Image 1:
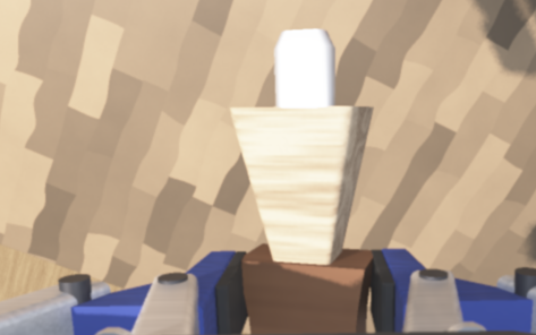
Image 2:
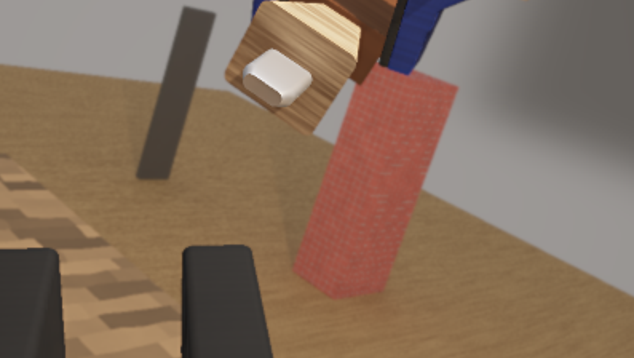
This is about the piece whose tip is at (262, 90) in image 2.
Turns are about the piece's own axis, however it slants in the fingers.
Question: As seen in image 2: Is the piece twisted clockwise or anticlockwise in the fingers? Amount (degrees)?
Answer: Clockwise, 16.0°
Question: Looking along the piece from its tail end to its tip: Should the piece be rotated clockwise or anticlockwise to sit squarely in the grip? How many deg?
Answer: Clockwise, 16.0°
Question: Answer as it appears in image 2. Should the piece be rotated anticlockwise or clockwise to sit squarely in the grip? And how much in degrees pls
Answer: Anticlockwise, 16.0°
